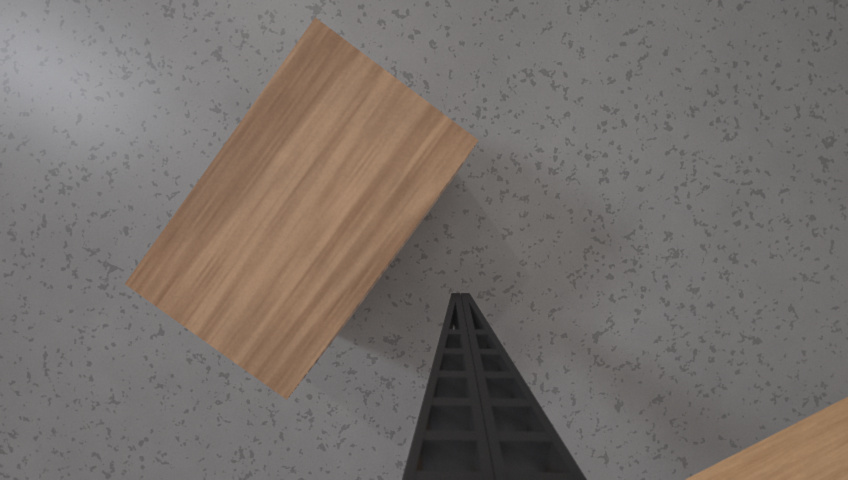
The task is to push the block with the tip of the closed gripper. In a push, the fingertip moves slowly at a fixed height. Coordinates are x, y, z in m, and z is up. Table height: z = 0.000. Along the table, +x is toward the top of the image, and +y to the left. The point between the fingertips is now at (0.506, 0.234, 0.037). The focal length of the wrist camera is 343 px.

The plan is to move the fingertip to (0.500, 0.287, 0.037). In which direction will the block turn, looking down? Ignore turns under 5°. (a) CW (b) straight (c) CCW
a

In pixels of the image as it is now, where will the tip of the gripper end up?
(306, 321)

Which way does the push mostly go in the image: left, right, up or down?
left

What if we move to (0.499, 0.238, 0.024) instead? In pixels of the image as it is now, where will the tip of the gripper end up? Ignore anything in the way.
(445, 315)

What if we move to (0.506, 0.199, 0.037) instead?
(560, 304)

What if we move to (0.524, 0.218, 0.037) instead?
(508, 254)
